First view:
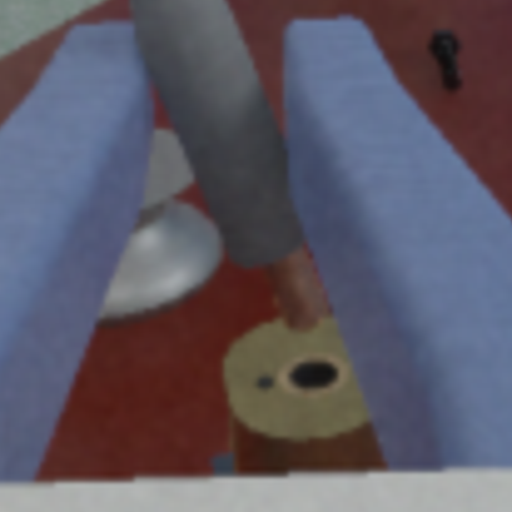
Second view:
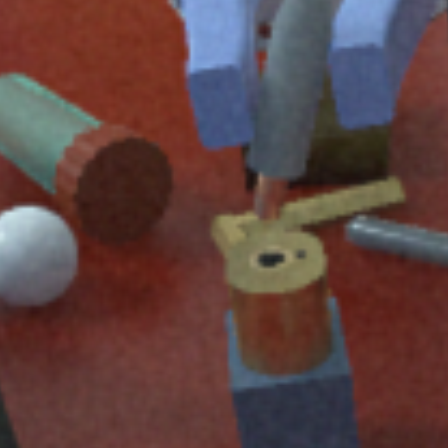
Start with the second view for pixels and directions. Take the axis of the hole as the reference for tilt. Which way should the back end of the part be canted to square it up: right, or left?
It should be canted left.
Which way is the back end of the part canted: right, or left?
It's canted right.
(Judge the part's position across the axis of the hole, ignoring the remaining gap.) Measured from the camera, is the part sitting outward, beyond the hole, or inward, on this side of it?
Outward
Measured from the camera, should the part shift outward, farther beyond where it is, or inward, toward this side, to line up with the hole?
Inward
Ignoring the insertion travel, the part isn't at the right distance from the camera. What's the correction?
Bring it closer to the camera.
